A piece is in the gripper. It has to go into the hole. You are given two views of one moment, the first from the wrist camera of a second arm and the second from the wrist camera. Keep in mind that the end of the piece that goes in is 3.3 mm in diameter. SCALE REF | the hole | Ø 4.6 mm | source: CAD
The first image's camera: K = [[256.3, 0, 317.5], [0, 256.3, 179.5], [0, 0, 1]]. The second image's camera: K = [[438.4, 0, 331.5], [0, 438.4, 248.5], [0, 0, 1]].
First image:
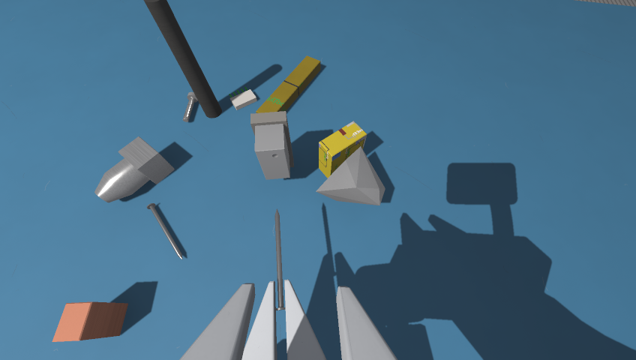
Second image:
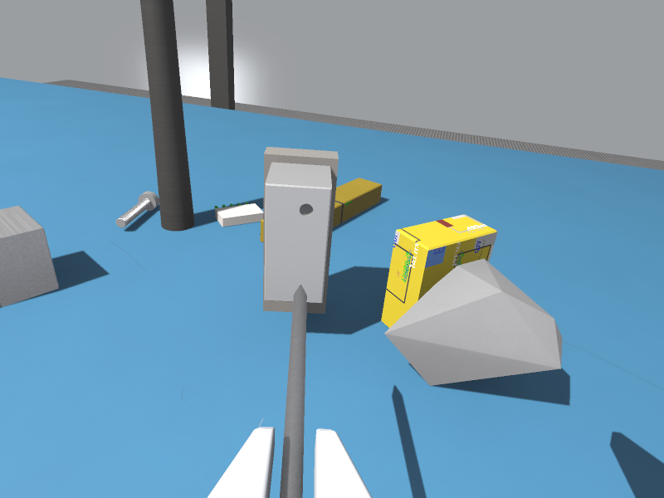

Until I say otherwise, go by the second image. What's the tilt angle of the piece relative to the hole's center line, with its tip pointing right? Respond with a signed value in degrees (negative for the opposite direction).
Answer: -1
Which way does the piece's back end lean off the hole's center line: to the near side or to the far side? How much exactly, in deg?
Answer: 0°
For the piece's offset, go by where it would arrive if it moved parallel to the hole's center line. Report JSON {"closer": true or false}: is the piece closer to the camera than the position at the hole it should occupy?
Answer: {"closer": false}
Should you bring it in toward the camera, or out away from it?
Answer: In toward the camera
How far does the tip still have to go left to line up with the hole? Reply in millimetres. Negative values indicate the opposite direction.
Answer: 0
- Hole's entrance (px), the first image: x=275, y=155
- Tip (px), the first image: x=276, y=209
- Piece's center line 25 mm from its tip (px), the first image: x=278, y=244
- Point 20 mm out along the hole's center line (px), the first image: x=275, y=178
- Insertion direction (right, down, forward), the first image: [-0.10, -0.88, 0.45]
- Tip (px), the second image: x=300, y=285
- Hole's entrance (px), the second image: x=306, y=210
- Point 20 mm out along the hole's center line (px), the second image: x=304, y=236
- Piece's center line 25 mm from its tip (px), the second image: x=297, y=352
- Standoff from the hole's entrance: 43 mm
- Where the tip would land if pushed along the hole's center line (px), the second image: x=305, y=216
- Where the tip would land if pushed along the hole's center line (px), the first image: x=275, y=157
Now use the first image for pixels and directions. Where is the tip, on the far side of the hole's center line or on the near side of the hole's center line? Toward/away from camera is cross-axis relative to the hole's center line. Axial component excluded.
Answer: Far side
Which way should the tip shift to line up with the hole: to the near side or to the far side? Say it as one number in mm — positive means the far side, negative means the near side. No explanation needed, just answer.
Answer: -2
